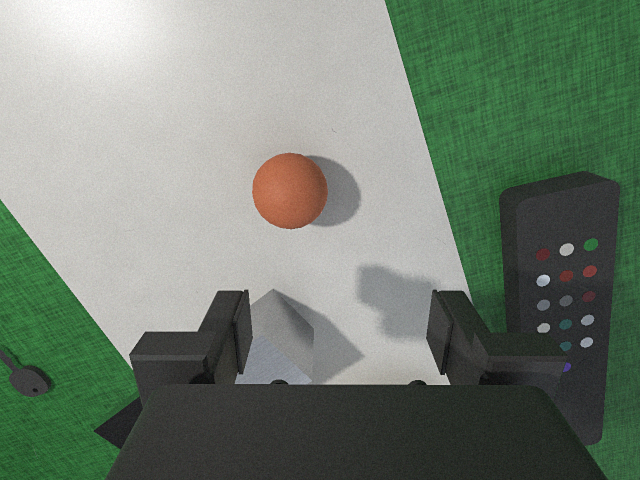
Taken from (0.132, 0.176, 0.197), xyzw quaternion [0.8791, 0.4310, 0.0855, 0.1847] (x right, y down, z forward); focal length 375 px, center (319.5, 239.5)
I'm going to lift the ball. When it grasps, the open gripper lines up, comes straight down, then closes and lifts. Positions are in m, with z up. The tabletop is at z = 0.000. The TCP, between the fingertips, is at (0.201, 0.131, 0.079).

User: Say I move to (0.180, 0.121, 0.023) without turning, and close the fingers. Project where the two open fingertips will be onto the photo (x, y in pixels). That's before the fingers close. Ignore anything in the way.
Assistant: (229, 232) and (362, 232)

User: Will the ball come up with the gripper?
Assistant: No.

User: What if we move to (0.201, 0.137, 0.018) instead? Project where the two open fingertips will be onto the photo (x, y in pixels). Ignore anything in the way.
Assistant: (280, 240) and (408, 240)

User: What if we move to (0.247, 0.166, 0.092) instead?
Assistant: (403, 372) and (591, 373)

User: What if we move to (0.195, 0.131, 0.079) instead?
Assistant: (240, 303) and (420, 303)

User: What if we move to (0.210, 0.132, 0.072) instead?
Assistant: (271, 318) and (438, 319)
